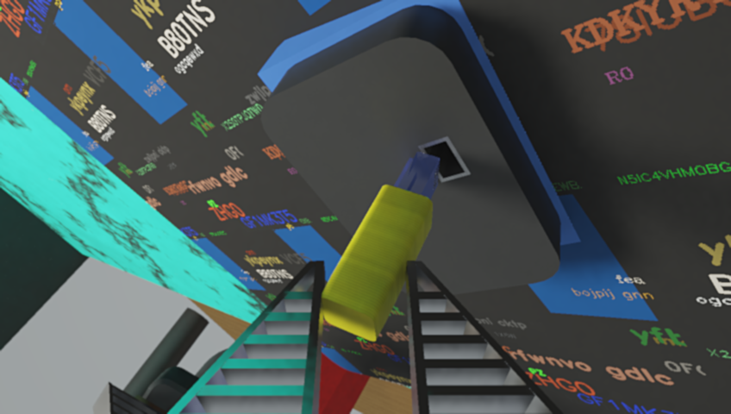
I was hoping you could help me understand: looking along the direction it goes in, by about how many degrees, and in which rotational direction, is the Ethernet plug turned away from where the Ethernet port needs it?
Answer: 32° clockwise
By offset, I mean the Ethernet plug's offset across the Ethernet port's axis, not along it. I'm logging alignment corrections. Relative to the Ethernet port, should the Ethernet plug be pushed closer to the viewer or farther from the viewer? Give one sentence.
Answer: It should be pushed closer to the viewer.
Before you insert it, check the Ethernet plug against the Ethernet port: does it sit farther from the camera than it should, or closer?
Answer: Farther
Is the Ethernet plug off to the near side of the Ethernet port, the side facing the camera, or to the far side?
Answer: far
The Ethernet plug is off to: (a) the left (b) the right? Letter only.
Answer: a
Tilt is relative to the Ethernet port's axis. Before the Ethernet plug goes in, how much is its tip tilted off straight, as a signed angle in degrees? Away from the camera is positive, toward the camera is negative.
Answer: -8°
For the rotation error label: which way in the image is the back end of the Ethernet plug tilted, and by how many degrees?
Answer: Left, 9°
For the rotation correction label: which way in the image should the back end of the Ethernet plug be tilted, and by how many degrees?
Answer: Right, 9°
